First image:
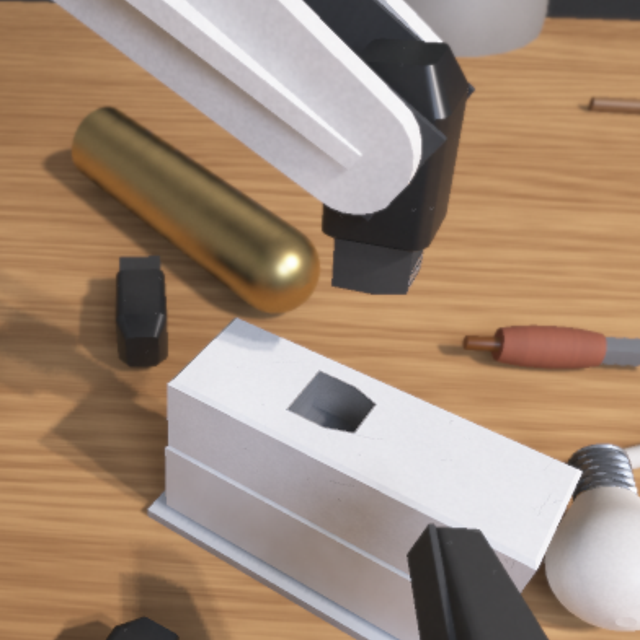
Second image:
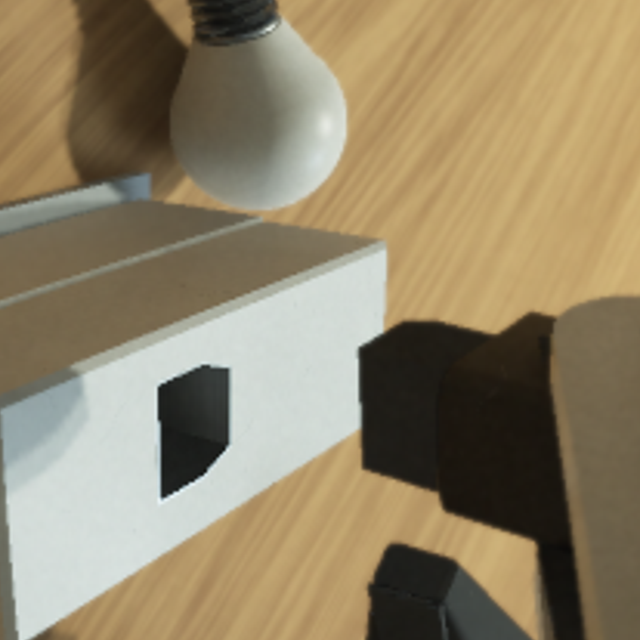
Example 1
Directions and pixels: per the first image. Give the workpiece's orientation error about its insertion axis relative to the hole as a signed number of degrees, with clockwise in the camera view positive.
-7°
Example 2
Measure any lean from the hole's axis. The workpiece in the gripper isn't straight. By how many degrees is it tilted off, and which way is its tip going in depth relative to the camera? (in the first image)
2°, tip toward the camera
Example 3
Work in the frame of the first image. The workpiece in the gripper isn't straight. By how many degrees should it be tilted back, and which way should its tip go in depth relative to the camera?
2°, tip away from the camera
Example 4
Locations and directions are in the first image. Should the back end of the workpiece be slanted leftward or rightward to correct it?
It should be slanted rightward.
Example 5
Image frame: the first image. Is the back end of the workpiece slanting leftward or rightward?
It slants leftward.
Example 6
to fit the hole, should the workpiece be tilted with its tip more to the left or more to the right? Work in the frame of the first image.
left
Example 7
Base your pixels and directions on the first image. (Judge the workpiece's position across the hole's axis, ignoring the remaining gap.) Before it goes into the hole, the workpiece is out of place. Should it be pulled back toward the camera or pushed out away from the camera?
Pulled back
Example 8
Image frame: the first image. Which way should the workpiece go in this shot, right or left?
It should go left.
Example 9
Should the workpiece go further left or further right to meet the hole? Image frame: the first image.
left
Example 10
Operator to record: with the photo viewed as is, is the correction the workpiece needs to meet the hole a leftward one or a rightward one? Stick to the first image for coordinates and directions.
Leftward
